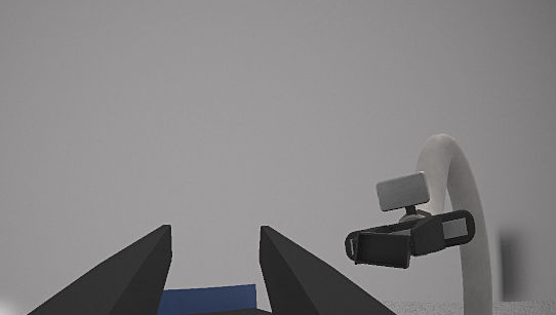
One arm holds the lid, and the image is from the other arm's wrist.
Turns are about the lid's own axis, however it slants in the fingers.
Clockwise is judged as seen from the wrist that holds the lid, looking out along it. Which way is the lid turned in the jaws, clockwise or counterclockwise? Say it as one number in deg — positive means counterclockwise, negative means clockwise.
13
